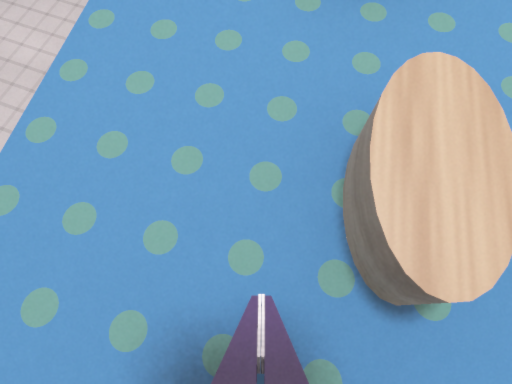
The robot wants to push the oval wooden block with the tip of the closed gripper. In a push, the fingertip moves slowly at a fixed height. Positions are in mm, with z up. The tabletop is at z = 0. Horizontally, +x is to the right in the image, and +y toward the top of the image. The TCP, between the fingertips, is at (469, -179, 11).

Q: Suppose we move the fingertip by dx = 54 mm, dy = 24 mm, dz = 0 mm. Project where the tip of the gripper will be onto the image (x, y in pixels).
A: (393, 239)

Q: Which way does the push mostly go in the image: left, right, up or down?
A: right

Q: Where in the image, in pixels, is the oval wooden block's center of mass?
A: (417, 180)

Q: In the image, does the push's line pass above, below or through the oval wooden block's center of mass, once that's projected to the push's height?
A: Below it

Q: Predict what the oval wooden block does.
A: It slides, and turns counterclockwise by about 10° (seen from above).

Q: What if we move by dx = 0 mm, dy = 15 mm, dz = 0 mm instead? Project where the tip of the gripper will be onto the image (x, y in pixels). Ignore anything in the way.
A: (261, 261)

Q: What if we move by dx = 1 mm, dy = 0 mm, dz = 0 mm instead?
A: (265, 302)

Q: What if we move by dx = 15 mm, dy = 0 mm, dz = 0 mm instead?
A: (299, 302)
